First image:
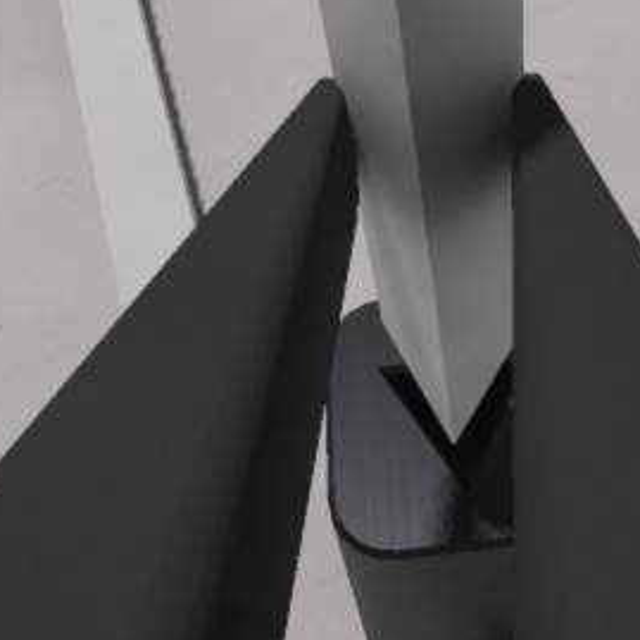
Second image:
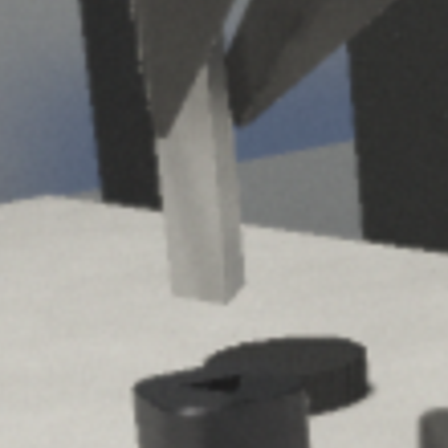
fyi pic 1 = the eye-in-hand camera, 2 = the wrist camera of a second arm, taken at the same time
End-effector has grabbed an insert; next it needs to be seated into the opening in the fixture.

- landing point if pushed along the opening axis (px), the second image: [224, 386]
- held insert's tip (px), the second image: [214, 295]
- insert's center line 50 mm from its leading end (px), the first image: [425, 103]
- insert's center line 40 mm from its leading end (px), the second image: [197, 100]
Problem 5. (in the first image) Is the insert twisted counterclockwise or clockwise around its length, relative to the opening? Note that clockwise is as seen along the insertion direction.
clockwise
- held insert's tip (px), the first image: [454, 360]
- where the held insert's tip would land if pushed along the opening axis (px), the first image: [462, 436]
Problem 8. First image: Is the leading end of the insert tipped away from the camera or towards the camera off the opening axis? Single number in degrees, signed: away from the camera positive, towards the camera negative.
3
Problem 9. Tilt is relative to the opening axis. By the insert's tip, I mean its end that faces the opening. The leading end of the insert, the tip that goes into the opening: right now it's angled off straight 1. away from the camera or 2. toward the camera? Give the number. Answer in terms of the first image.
1
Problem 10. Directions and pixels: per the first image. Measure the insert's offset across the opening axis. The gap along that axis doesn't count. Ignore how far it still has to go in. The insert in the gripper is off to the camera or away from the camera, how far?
To the camera, 4 mm.
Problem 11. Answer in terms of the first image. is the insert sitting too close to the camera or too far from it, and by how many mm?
too close to the camera, 4 mm
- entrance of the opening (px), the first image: [458, 401]
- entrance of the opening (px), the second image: [216, 381]
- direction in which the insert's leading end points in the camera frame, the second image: [0.09, 0.96, 0.27]
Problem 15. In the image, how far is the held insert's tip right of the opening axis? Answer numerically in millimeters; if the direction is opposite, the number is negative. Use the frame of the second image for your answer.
2
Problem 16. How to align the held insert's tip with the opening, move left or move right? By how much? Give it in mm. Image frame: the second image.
left, 2 mm
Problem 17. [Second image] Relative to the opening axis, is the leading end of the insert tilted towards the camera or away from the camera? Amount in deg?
away, 3°
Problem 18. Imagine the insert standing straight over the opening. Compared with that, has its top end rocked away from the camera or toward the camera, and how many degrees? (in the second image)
Toward the camera, 3 degrees.
